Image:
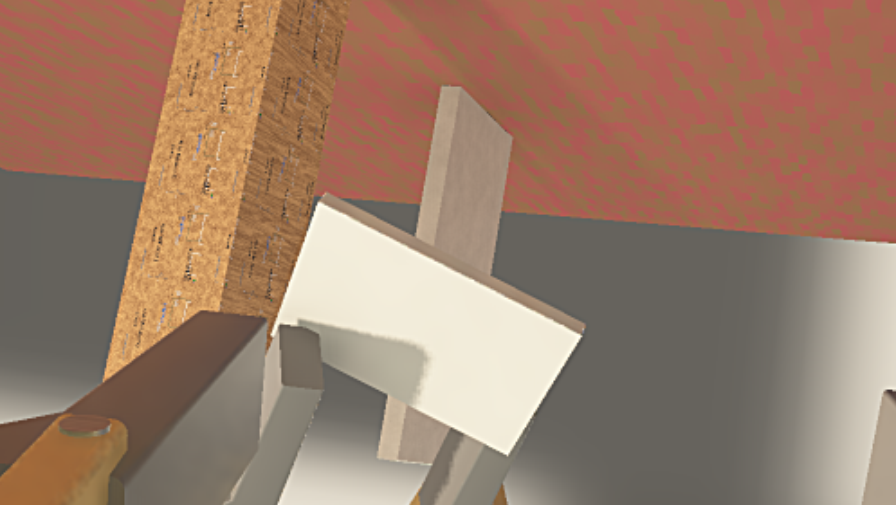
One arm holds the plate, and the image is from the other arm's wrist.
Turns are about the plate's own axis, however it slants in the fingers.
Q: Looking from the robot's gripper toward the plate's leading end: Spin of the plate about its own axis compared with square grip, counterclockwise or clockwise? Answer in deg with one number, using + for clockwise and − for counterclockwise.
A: -26.8
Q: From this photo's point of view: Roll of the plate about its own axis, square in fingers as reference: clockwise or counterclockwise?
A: Clockwise
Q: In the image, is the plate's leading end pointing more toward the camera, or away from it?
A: Toward
